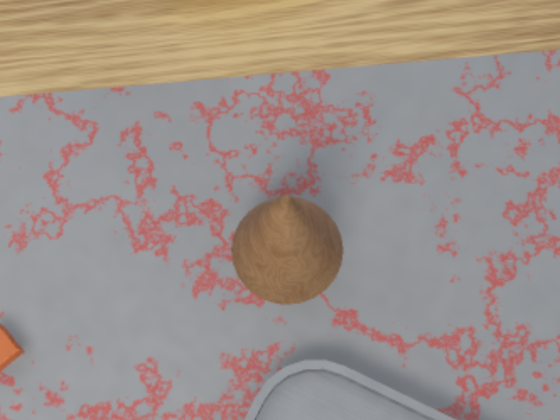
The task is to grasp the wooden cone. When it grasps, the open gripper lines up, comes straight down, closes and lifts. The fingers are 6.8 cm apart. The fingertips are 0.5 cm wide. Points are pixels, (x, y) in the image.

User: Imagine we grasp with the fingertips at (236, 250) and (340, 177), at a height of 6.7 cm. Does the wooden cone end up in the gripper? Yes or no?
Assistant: Yes
